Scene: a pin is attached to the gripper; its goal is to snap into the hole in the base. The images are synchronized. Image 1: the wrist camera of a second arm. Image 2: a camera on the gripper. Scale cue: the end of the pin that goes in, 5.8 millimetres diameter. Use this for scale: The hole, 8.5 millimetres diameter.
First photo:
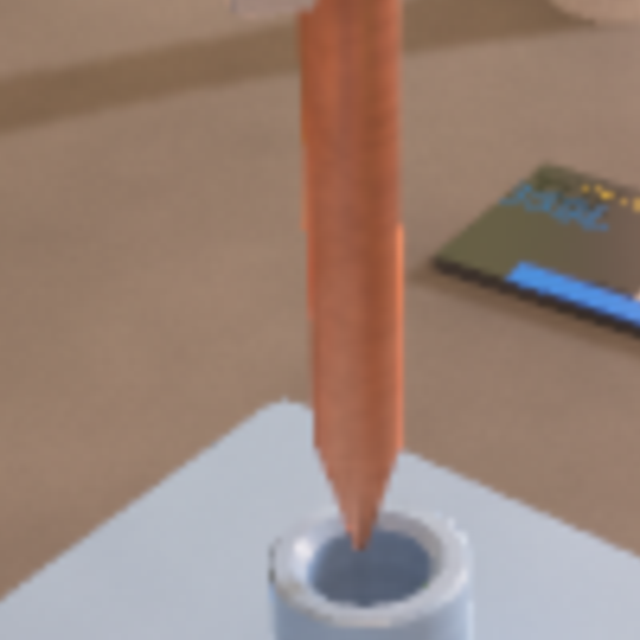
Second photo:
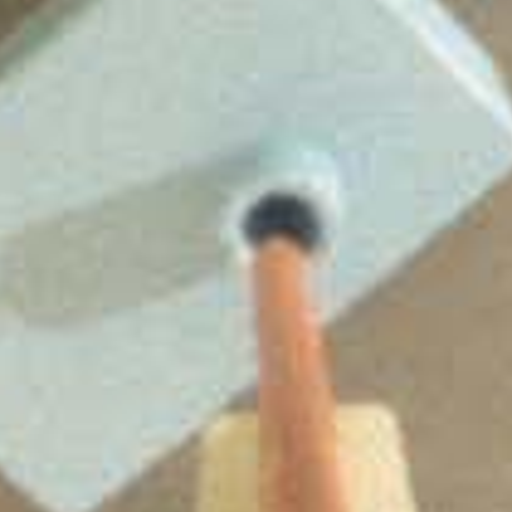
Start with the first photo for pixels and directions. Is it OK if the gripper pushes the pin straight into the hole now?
Yes. It's lined up and straight, so guide it straight in.
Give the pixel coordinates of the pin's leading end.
[360, 545]
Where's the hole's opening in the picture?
[368, 557]
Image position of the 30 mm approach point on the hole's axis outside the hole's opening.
[344, 165]
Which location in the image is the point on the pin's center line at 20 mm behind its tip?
[354, 288]
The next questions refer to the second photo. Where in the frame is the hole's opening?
[279, 233]
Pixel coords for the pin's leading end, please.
[274, 238]
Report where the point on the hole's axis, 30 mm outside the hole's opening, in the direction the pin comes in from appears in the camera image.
[282, 352]
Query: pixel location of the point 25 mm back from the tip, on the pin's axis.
[285, 333]
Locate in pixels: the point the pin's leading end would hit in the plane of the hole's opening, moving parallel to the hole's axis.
[274, 234]
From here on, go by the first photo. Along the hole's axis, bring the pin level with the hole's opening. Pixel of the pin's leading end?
[361, 559]
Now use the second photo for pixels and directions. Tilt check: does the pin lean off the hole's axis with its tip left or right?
Left
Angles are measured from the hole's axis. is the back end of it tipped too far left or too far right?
right
